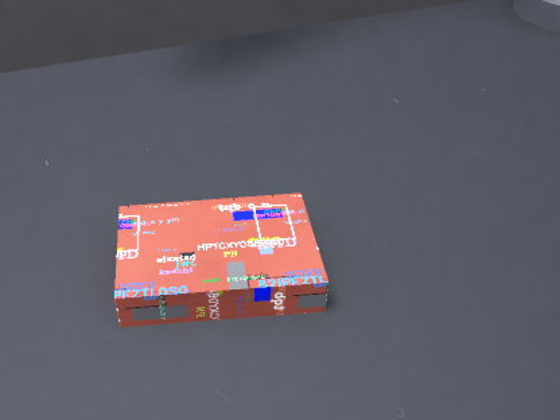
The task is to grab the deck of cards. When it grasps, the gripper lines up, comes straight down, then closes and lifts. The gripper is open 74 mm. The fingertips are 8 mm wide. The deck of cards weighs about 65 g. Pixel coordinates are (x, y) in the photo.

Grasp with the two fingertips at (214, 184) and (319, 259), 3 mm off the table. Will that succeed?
No
